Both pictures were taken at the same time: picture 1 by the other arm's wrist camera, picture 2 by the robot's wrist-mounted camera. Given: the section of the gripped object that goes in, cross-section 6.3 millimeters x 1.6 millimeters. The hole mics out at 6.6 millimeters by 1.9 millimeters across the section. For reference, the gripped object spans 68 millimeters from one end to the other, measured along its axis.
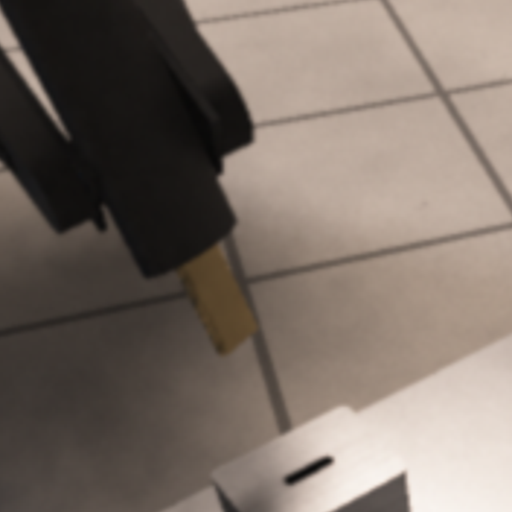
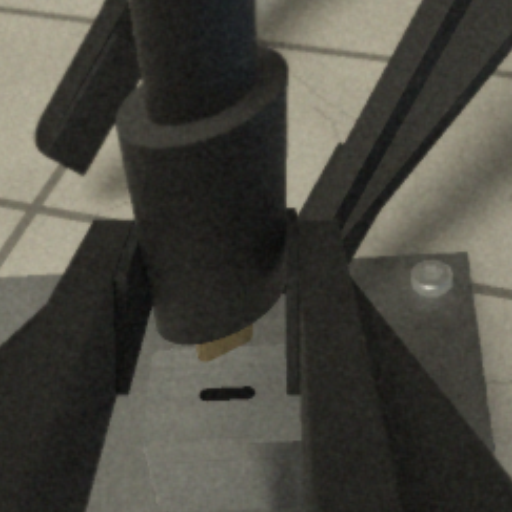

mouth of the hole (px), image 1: (309, 470)
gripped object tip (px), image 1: (239, 341)
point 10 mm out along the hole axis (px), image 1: (295, 408)
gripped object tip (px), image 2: (225, 345)
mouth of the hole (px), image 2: (227, 393)
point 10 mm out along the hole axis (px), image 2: (216, 336)
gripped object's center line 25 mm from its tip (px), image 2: (215, 241)
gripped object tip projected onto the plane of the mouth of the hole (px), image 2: (242, 441)
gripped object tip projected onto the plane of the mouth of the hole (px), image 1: (265, 445)
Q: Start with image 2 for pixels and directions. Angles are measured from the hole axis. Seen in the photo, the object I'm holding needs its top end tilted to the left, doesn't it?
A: Yes
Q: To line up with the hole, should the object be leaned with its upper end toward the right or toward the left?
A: Its upper end should be leaned toward the left.
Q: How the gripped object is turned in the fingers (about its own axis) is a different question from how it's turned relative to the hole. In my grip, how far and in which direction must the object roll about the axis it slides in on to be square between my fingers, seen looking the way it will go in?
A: 28° clockwise
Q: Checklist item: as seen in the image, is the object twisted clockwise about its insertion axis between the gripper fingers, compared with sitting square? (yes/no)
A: No
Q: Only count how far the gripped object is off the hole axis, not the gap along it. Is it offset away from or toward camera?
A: Toward
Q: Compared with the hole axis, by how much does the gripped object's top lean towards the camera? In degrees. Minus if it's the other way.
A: 20
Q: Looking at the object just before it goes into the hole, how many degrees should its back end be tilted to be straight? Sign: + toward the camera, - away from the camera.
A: -20°
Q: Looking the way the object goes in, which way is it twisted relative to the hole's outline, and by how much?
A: Counterclockwise, 28°
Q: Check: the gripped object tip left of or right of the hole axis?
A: right
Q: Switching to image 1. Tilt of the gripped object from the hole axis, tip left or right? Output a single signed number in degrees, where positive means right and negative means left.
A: 12
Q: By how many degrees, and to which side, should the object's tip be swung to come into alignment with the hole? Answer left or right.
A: 12 degrees, left
